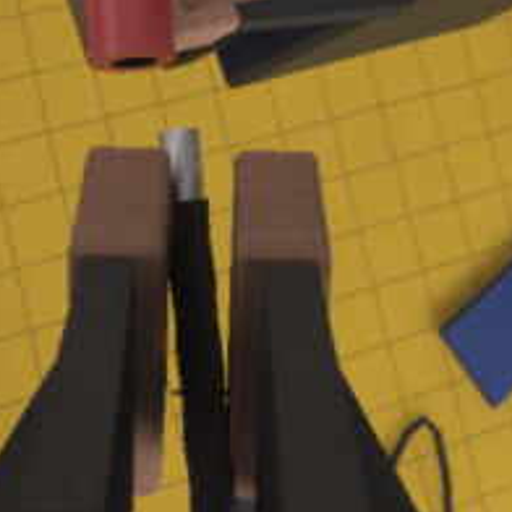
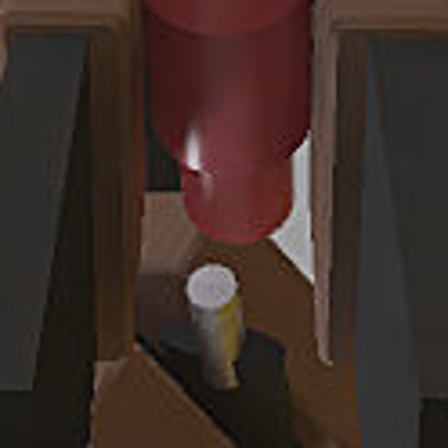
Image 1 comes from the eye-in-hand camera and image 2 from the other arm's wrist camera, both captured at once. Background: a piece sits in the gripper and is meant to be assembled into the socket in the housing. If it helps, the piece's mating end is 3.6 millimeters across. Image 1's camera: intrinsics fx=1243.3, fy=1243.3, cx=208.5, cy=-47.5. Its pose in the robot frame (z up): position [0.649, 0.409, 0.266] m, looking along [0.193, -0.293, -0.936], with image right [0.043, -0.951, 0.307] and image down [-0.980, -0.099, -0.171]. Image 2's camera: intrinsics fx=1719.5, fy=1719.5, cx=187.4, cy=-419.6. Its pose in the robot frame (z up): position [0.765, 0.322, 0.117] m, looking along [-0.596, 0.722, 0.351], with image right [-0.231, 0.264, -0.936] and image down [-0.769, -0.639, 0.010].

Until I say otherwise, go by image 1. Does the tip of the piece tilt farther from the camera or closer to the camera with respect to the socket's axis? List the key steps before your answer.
If it were straight, the piece would be seen about 80° from end-on
It's seen about 84° from end-on
Its back end leans 84 - 80 = 4° farther from the camera, so its tip points closer to the camera
So: Closer
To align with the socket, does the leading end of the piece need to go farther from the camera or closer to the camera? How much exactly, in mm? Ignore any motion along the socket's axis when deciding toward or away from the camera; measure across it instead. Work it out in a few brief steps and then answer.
Image 1: tip at (178, 130), socket at (134, 62)
Image 2: tip at (211, 286), socket at (238, 193)
Let g be the gap along the axis, d the offset away from image 1's camera, and s the offset to the right in image 1
s ≈ 3.5 mm
In image 1 it looks 6.4 mm out along the axis: 0.97 g + 0.23 d = 6.4
In image 2 it looks -2.4 mm across the axis (right is positive): 0.82 d - 0.57 s = -2.4
Solving: g = 6.7 mm, d = -0.5 mm
So: 0.5 mm farther
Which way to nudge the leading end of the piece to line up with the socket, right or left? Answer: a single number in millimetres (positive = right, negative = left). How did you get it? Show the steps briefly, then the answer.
Tip at (178, 130), socket at (134, 62)
Gap along the axis ≈ 6.7 mm
Pushed straight in, it lands at (171, 58)
Its miss has a component of 37.8 px right
Scale that way ≈ 10.94 px/mm
Offset = 37.8 / 10.94 = 3.5 mm
So: -3.5
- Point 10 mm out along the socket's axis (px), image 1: (142, 171)
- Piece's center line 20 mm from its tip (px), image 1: (199, 363)
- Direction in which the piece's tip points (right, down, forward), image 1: [-0.10, -0.97, 0.24]
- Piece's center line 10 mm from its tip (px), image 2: (226, 370)
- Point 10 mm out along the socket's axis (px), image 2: (244, 278)
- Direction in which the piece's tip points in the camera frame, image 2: [-0.12, -0.84, -0.53]
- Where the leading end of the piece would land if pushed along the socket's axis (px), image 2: (206, 228)
